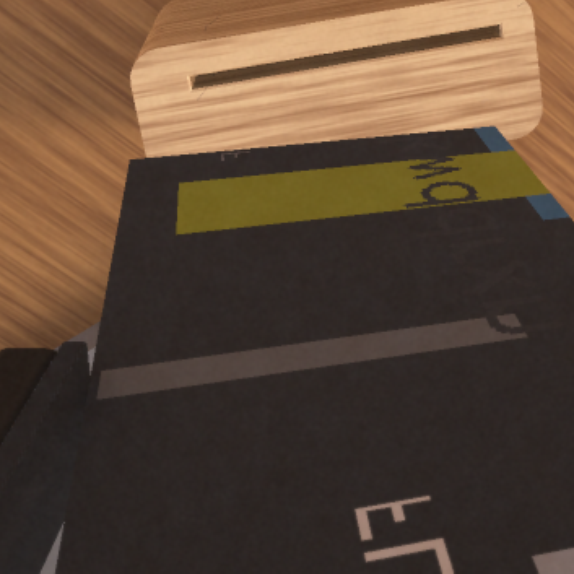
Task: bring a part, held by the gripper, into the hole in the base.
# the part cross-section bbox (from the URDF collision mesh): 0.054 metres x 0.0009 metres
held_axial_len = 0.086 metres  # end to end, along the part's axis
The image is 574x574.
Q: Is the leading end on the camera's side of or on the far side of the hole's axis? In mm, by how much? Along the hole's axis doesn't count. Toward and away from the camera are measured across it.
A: Far side, 3.4 mm
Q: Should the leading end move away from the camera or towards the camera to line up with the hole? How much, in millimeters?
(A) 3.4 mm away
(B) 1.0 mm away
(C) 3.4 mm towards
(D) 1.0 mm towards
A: C
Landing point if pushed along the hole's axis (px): x=313, y=81
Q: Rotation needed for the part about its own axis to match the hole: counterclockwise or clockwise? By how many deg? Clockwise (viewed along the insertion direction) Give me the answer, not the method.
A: Counterclockwise, 7°
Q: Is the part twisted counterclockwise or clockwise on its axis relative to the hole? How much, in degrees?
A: Clockwise, 7°
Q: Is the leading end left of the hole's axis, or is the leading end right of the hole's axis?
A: Left
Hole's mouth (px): x=348, y=57
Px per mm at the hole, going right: 5.7
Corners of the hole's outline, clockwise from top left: x=189, y=77, x=499, y=25, x=500, y=37, x=192, y=90
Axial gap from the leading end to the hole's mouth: 28.9 mm
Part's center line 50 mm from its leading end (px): x=381, y=335
